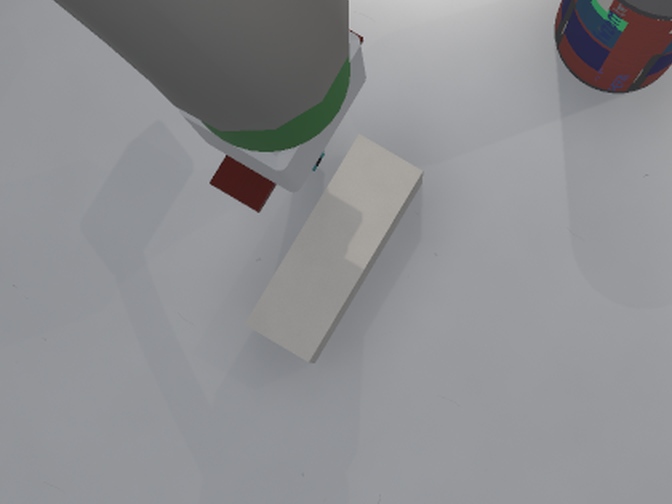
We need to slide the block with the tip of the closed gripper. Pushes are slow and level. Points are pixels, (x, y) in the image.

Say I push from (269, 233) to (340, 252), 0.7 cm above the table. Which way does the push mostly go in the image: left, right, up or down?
right

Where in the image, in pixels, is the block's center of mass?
(336, 251)

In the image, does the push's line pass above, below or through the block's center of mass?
Through it

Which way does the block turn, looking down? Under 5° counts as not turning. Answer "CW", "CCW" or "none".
none
